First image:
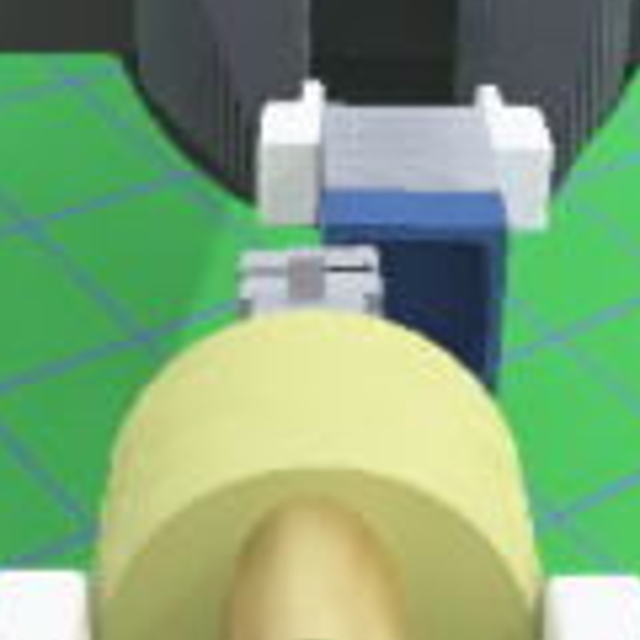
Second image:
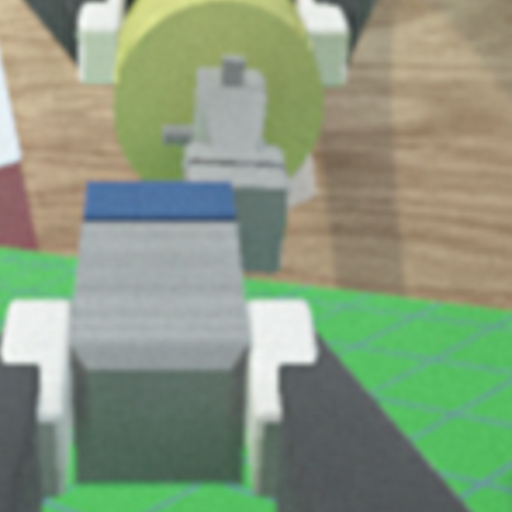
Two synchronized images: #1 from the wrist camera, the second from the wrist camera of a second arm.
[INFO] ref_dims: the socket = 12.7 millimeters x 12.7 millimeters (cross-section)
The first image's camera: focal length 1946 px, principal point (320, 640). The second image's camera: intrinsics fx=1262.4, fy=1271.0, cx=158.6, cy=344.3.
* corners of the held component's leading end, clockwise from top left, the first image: (243, 251), (374, 246), (376, 367), (250, 371)
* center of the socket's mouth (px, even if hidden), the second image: (159, 245)
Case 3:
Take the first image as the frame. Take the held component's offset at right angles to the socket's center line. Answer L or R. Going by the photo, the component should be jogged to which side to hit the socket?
R
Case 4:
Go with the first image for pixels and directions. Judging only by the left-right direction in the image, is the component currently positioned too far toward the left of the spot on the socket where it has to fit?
Yes
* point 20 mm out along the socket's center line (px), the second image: (159, 167)
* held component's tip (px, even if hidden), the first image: (311, 310)
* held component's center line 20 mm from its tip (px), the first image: (313, 417)
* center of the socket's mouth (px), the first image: (412, 313)
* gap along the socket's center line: 2 mm
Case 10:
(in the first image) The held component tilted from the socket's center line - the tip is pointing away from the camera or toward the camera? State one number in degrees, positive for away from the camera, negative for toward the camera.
-0.1
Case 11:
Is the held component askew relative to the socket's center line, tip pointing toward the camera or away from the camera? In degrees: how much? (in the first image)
toward, 0.1°
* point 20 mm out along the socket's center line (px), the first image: (421, 418)
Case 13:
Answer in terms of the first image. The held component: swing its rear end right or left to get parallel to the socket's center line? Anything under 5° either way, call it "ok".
ok
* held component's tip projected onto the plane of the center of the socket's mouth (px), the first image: (311, 301)
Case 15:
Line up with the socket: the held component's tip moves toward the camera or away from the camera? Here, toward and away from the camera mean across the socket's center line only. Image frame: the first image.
away
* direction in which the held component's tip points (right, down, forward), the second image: [0.01, 0.54, -0.84]
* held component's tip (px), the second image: (235, 230)
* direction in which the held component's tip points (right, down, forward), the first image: [-0.01, -0.54, 0.84]
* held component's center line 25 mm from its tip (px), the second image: (222, 138)
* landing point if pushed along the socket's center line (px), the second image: (236, 238)
